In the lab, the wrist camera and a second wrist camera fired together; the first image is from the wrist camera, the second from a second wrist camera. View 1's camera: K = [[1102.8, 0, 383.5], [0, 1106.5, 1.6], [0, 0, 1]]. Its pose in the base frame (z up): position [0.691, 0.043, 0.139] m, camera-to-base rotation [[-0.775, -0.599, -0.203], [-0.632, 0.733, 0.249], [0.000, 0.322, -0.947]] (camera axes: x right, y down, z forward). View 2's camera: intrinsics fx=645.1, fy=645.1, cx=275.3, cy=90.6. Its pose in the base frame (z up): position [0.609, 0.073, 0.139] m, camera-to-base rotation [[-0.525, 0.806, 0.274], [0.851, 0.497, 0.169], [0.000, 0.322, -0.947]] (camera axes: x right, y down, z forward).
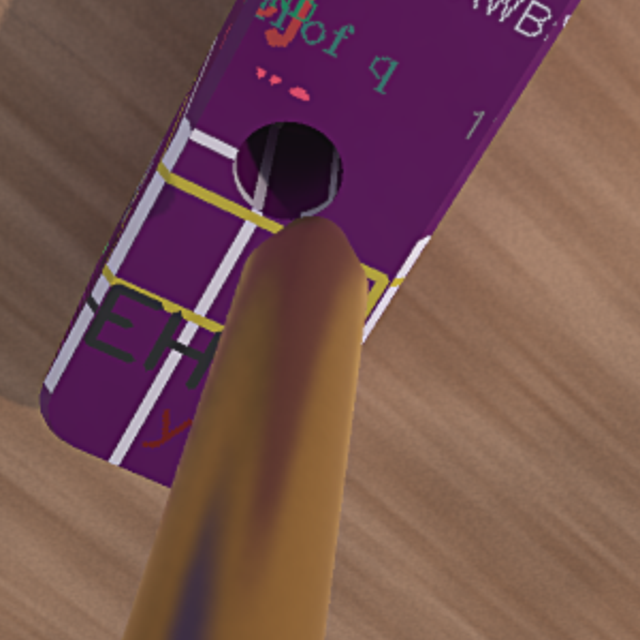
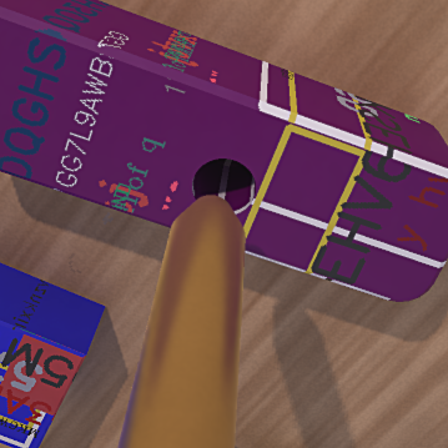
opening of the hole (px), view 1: (288, 171)
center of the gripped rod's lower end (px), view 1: (313, 246)
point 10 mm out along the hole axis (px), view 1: (280, 216)
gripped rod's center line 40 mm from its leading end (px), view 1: (238, 582)
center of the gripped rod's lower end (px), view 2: (211, 212)
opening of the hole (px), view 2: (224, 187)
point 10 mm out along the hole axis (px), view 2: (219, 213)
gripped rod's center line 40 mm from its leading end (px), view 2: (181, 416)
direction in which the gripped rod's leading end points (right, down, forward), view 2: [-0.01, -0.38, 0.93]
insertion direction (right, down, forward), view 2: [0.00, -0.32, 0.95]
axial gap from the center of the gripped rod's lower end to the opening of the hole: 16.3 mm
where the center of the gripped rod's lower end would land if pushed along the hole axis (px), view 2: (219, 169)
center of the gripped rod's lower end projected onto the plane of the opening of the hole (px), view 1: (322, 169)
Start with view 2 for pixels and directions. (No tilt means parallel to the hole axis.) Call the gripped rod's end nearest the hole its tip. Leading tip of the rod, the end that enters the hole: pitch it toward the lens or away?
Away
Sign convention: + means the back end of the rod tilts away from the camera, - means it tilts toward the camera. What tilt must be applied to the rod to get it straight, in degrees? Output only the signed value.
-3
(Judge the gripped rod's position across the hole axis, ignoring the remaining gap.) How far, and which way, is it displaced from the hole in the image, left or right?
1.5 mm left
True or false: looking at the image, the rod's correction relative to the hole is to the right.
True
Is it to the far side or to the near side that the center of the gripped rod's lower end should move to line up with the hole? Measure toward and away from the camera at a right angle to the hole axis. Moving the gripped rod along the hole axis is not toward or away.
far side
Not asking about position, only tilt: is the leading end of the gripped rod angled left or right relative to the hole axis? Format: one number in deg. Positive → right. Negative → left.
-1
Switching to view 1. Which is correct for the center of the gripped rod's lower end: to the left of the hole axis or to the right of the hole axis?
right
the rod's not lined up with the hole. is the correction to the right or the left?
to the left
